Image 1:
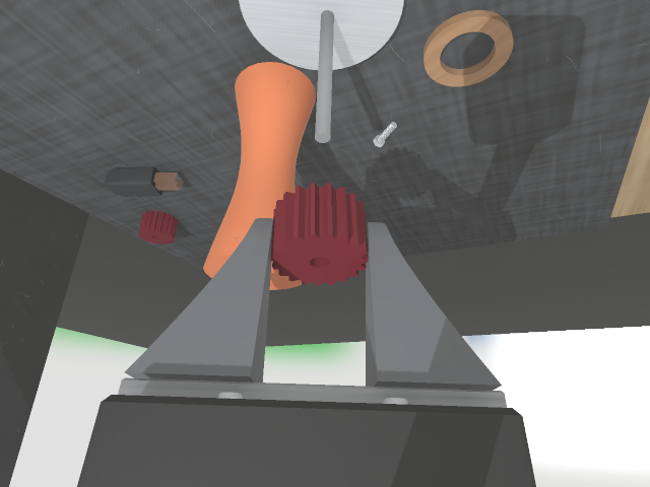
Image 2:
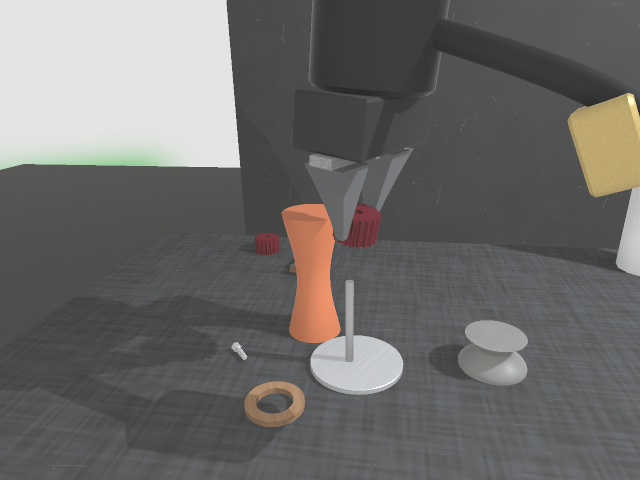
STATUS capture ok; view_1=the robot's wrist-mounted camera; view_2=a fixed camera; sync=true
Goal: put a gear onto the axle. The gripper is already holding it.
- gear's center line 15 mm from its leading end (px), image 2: (357, 216)
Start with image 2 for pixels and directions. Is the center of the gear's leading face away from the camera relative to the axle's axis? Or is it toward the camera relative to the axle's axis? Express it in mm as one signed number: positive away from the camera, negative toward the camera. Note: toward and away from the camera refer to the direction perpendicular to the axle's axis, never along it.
-1.7
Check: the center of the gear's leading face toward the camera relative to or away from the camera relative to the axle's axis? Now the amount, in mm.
toward, 1.7 mm
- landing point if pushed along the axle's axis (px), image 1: (322, 131)
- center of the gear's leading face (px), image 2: (354, 237)
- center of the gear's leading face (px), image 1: (319, 213)
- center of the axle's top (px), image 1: (322, 138)
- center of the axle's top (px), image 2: (349, 281)
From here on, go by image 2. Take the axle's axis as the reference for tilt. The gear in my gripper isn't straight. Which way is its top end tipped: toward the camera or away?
Toward the camera.
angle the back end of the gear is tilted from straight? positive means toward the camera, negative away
+7°
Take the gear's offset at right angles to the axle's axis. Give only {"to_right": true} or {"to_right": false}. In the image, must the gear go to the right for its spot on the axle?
{"to_right": false}
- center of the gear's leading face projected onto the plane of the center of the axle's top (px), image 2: (354, 282)
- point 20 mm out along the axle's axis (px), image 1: (320, 187)
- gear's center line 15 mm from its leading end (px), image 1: (319, 254)
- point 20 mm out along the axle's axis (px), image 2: (349, 253)
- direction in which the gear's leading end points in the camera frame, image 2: [-0.09, 0.87, 0.49]
